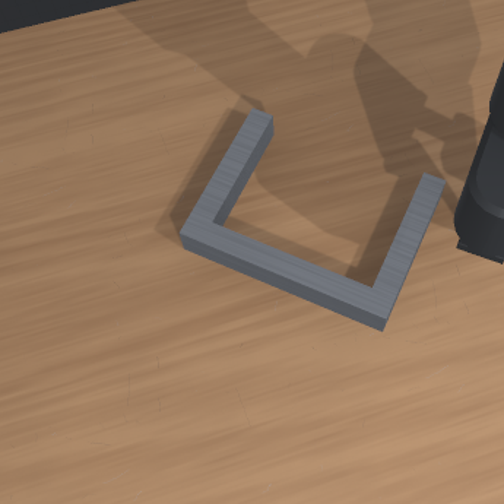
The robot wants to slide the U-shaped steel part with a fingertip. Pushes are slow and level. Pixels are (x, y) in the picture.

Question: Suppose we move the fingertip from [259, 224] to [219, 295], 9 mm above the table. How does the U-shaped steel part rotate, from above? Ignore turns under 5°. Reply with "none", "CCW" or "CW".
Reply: CCW
